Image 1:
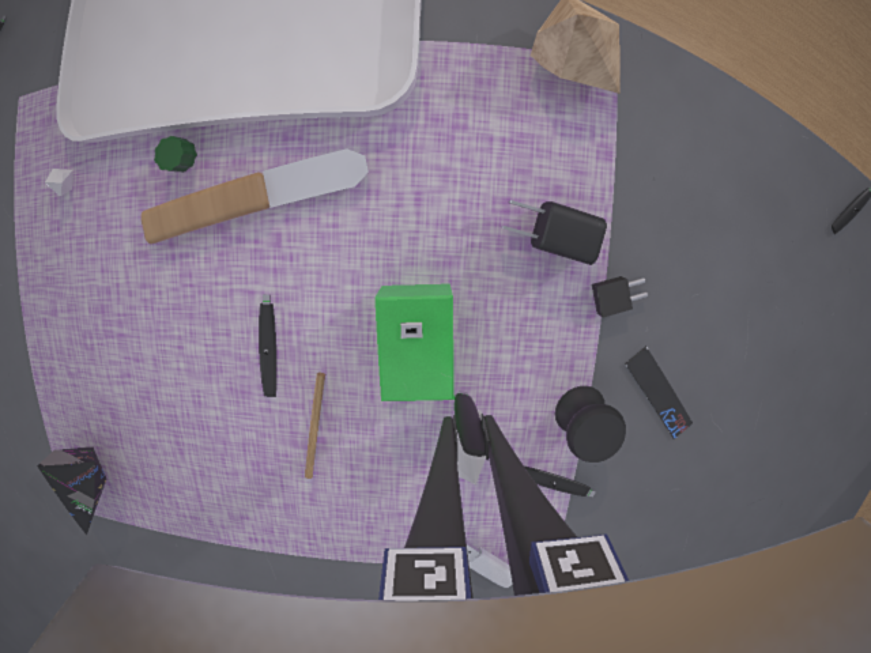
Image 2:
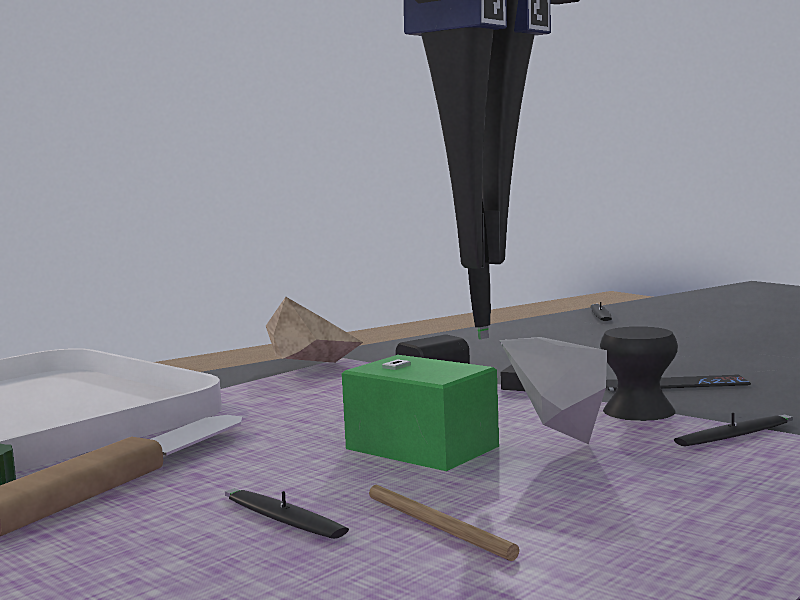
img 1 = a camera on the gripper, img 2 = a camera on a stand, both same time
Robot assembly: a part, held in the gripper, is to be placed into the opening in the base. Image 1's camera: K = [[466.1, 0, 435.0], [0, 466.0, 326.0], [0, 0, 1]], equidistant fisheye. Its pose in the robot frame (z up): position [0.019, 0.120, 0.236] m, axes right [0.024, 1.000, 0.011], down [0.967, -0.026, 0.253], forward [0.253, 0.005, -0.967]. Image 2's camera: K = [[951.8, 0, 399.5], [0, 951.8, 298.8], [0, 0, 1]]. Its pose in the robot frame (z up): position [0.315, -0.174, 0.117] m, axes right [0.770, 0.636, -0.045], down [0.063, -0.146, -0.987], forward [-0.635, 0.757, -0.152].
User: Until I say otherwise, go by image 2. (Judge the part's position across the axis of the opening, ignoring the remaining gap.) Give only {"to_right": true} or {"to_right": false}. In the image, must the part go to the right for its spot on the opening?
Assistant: {"to_right": false}
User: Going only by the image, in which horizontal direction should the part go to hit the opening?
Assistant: Leftward
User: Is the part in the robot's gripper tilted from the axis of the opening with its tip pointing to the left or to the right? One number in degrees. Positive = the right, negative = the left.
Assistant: +2
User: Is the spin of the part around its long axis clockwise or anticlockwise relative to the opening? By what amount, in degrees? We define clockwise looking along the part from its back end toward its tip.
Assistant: Hard to tell from this view: somewhere between 29° clockwise and 6° anticlockwise. A closer look or another angle would help.
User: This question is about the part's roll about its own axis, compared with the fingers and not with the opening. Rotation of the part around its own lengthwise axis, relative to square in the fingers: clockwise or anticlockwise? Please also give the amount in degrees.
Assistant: Hard to tell from this view: somewhere between 46° clockwise and 11° clockwise. I'd look again from closer, or from another side.
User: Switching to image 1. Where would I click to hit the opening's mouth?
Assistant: [411, 331]
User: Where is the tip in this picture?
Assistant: [462, 392]
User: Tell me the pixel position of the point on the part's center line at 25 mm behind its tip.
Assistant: [467, 414]
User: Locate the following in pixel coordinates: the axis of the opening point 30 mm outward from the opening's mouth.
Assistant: [408, 351]
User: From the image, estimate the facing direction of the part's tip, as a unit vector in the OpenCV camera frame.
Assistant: [-0.01, -0.21, 0.98]
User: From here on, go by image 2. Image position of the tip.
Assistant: [483, 338]
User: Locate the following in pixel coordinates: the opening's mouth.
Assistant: [396, 362]
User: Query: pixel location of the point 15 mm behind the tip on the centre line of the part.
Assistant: [481, 301]
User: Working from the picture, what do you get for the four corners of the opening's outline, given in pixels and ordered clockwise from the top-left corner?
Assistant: [390, 363], [398, 360], [402, 361], [394, 363]
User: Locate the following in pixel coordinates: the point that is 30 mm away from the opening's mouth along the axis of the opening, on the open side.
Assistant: [393, 288]
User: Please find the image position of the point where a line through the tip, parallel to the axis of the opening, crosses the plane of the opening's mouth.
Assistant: [484, 358]
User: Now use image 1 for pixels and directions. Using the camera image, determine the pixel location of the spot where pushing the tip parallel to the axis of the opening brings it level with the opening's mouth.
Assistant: [461, 386]
